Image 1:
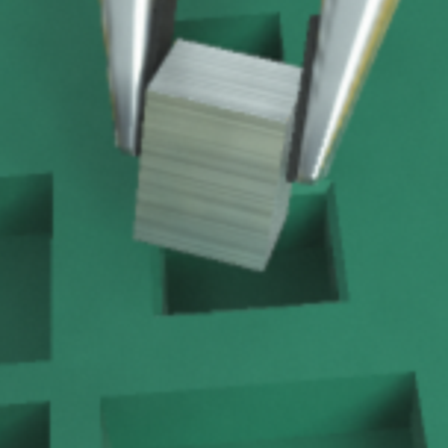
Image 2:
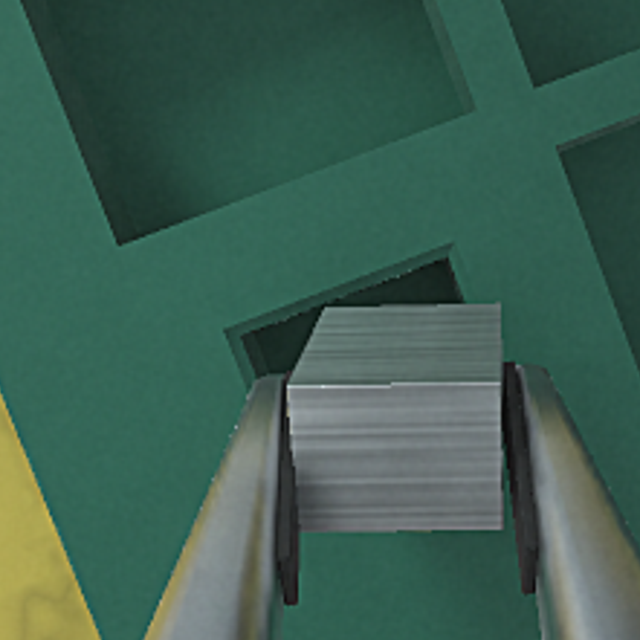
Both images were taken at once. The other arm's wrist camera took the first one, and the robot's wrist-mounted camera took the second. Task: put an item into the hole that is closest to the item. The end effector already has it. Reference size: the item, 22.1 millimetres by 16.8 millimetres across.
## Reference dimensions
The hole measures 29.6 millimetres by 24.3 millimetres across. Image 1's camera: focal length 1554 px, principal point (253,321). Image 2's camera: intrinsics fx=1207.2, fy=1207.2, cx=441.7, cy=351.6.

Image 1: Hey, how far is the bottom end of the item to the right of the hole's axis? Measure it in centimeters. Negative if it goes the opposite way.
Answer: -0.55
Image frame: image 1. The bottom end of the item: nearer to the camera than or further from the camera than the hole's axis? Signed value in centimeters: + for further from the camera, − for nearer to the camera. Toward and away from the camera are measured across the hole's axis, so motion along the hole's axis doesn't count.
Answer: -0.02
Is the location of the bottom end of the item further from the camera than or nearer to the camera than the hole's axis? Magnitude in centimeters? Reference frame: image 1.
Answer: Nearer, 0.02 cm
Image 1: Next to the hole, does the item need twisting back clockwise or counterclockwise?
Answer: counterclockwise
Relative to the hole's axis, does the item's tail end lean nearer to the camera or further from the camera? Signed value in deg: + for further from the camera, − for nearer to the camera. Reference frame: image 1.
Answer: 13.1
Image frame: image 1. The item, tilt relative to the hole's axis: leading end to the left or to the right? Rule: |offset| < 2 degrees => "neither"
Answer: Left
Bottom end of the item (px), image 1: (211,227)
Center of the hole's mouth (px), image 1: (245,246)
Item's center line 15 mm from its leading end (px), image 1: (220,152)
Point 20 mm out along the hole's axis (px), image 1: (240,166)
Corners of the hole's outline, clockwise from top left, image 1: (157,200), (325,186), (339,295), (161,309)
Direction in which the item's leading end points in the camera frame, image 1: [-0.12, 0.77, 0.63]
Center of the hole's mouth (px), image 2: (376,381)
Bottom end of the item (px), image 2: (415,368)
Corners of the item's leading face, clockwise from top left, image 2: (325,307), (500,302), (504,427), (334,430)
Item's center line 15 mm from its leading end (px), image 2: (406,411)
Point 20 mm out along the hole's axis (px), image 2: (373,395)
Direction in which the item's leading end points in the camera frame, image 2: [0.05, -0.32, 0.95]
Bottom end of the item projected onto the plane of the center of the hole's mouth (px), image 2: (415,365)
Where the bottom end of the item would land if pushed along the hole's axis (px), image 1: (213,250)
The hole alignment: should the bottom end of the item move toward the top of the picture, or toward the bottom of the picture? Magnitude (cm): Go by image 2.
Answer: Down, 0.22 cm
